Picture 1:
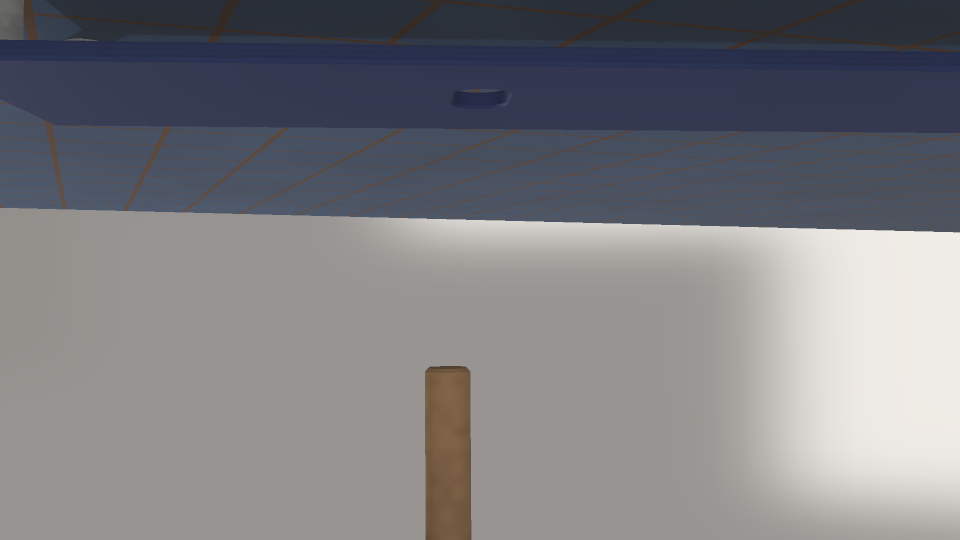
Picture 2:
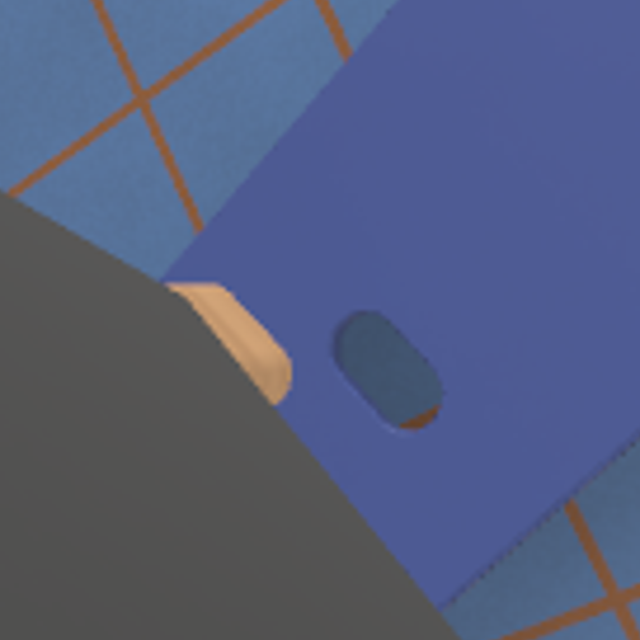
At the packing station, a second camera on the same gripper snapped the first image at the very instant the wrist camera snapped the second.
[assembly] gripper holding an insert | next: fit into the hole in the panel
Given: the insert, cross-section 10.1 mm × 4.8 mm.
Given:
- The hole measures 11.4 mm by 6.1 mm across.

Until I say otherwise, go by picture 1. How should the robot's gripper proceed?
Shift the insert 3.6 mm right. Then guide it straight in.
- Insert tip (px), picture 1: (447, 367)
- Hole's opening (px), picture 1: (480, 99)
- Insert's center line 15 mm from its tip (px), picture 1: (448, 506)
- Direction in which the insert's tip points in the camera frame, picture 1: [-0.01, -1.00, 0.06]
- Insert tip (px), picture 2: (236, 345)
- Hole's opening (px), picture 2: (384, 371)
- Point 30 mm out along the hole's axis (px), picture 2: (199, 383)
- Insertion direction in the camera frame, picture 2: [0.63, -0.05, 0.78]
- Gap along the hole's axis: 29.5 mm
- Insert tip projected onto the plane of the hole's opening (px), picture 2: (413, 341)
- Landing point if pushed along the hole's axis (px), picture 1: (447, 99)

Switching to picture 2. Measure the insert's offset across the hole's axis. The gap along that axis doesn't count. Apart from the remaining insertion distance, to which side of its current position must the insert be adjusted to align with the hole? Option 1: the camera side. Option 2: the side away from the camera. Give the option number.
2

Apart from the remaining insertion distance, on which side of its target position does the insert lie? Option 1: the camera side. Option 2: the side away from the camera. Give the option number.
1

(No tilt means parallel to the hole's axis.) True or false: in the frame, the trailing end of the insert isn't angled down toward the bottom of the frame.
False

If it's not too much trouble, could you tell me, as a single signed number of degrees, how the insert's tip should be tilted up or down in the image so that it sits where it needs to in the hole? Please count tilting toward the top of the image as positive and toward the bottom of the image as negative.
-1.6°
